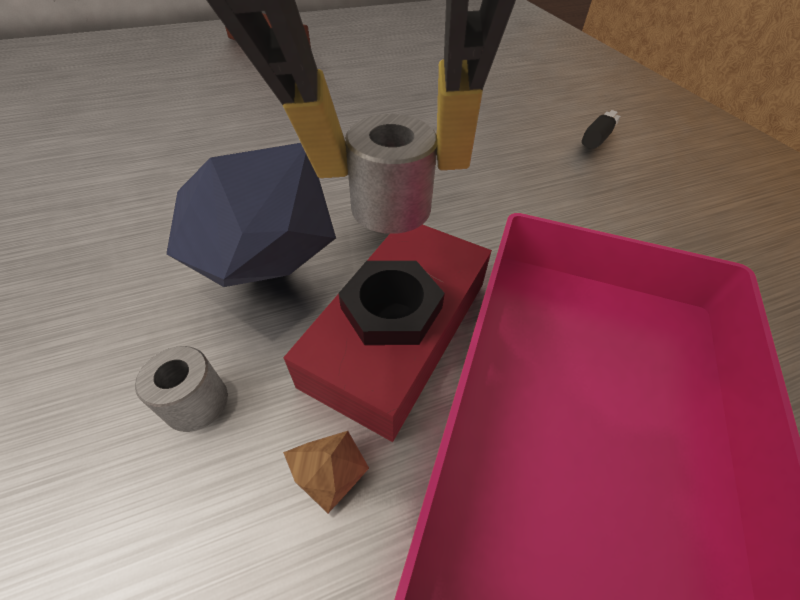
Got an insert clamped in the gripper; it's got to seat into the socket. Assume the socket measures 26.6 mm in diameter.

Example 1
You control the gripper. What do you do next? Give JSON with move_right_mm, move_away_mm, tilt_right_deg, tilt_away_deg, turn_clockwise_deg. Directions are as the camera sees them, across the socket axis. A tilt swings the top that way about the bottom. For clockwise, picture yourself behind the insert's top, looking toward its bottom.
{"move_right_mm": 0.1, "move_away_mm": 0.1, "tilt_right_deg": -1, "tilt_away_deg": 0, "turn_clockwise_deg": 0}
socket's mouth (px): [391, 293]
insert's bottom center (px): [391, 207]
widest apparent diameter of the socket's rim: 64 px
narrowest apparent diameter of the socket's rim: 49 px
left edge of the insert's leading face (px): [351, 206]
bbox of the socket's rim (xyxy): [359, 270, 423, 318]
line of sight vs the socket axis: 40°
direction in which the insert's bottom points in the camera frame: [-0.03, 0.62, 0.78]
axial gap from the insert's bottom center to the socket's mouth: 43.8 mm
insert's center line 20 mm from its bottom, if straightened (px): [391, 150]
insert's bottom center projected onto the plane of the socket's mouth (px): [391, 293]
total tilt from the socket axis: 1°
